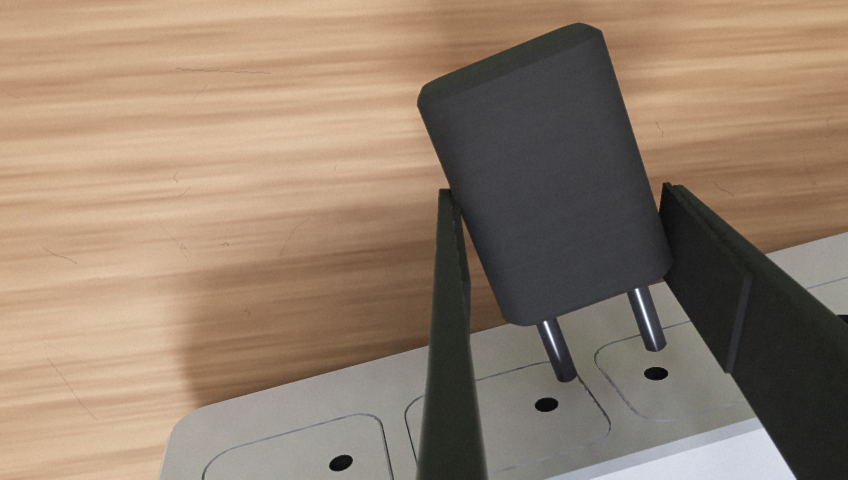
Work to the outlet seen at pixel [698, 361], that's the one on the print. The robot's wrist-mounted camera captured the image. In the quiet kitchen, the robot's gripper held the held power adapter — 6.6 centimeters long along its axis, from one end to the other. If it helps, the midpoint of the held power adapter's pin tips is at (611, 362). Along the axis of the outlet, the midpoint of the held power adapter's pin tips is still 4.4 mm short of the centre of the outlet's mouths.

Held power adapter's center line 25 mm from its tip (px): (573, 257)
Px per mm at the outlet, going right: 5.1
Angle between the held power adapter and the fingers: 96 degrees
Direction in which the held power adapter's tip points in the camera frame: [0.37, 0.87, 0.31]
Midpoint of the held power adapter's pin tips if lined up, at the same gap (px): (697, 343)
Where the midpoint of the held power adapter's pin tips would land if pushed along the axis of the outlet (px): (613, 380)
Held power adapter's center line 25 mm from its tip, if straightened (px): (599, 253)
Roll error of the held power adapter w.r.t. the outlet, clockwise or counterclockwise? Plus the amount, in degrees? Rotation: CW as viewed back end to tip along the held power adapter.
10 degrees clockwise
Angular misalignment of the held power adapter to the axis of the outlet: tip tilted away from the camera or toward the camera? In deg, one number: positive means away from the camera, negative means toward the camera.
0
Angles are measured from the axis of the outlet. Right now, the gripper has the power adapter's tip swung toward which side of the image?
Right
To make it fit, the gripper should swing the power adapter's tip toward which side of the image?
Left
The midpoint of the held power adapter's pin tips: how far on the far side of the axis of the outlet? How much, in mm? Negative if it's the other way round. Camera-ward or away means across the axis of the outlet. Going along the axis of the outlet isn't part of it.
-5.8
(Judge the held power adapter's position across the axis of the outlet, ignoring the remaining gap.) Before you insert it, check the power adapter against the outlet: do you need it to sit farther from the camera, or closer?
Farther
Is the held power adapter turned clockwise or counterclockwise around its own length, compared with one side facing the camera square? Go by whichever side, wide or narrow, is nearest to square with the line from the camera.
Counterclockwise
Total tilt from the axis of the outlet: 11 degrees
